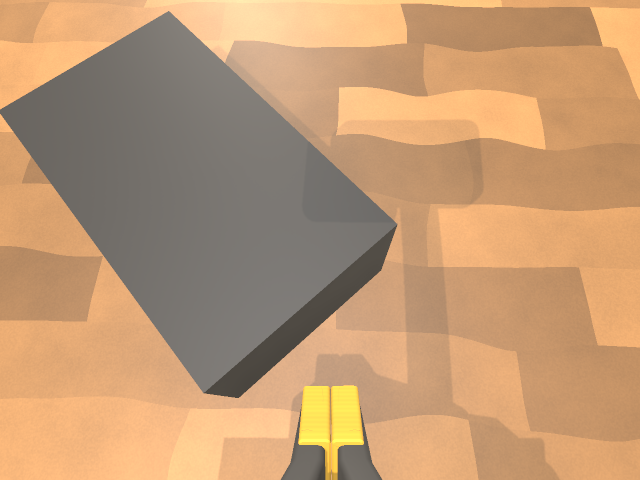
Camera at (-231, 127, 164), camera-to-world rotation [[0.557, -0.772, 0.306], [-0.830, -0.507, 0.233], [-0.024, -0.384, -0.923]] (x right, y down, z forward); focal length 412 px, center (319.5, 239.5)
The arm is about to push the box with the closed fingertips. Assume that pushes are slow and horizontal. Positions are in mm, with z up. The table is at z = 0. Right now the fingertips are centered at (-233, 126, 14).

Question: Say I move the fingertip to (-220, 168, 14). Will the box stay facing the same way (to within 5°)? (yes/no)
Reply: yes

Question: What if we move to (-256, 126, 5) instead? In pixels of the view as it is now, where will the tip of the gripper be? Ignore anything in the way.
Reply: (294, 479)

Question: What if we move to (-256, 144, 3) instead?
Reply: (252, 447)

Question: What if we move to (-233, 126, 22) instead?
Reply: (330, 419)
